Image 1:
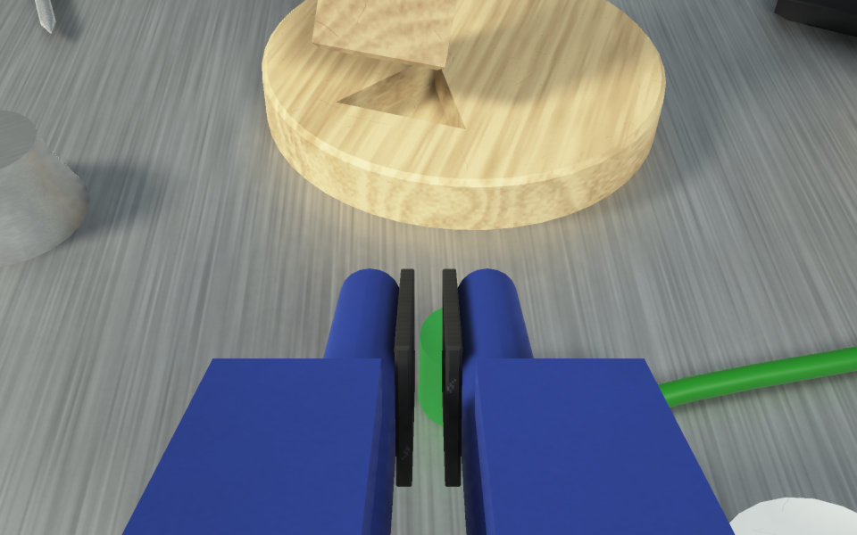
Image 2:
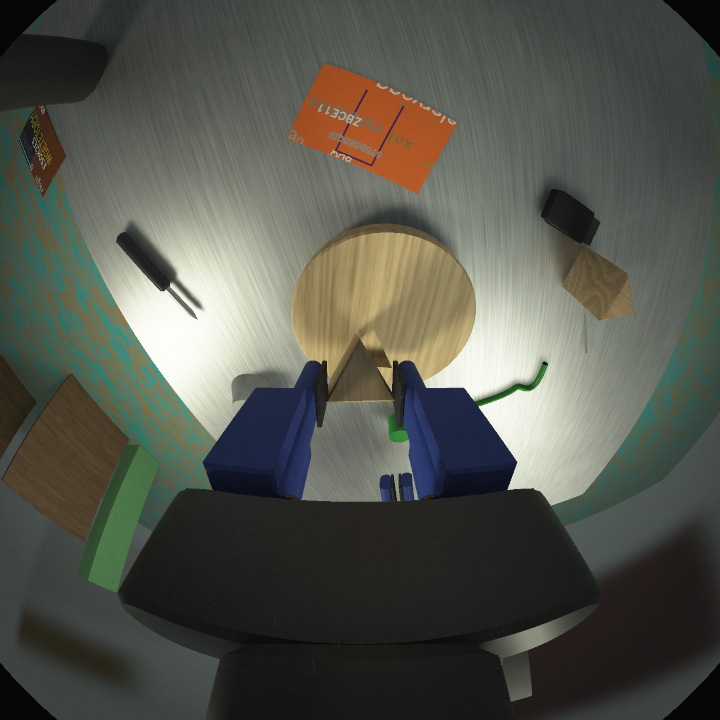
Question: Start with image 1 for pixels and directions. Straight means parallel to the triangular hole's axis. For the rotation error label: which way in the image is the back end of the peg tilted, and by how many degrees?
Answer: Right, 9°
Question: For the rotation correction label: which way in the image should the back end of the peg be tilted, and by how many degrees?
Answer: Left, 9°
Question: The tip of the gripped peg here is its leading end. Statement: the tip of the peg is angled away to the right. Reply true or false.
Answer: false
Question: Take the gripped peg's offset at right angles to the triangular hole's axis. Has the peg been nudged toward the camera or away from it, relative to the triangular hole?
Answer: Away from it
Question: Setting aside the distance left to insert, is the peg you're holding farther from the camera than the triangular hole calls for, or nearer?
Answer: Farther
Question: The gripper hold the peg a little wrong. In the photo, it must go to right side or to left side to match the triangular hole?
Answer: Right side
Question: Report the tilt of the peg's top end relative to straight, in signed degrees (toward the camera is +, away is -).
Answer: -29°
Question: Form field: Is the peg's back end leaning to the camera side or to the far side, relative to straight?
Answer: The back end leans 29° to the far side.
